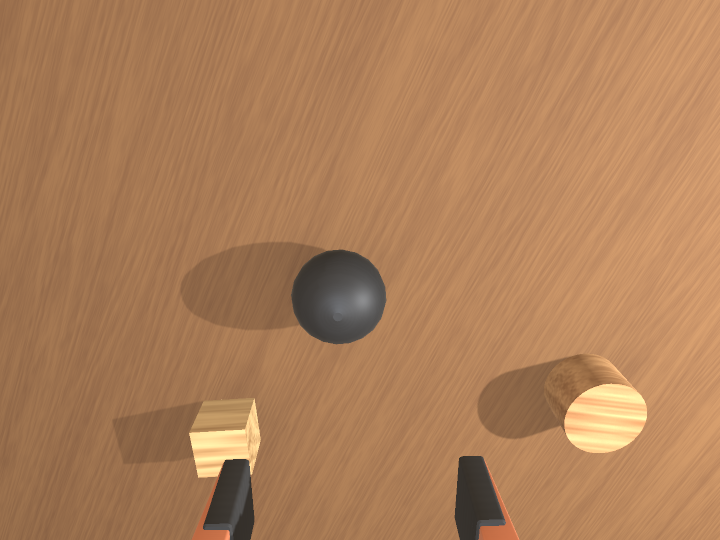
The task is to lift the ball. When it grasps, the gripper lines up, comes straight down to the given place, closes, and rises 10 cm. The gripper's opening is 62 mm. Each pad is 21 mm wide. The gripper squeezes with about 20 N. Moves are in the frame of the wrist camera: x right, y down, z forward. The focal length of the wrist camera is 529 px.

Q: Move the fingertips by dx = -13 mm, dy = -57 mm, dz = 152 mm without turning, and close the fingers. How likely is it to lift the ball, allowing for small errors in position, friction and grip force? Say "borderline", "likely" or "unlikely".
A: likely

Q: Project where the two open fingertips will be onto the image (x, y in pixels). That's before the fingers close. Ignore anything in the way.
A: (283, 287) and (388, 286)

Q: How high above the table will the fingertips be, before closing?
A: 7 mm

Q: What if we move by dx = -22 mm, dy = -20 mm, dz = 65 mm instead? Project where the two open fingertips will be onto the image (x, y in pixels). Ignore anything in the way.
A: (230, 379) and (376, 378)

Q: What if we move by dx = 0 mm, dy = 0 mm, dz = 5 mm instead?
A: (255, 484) and (454, 481)

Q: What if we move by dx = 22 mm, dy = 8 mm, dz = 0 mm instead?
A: (324, 516) and (527, 513)
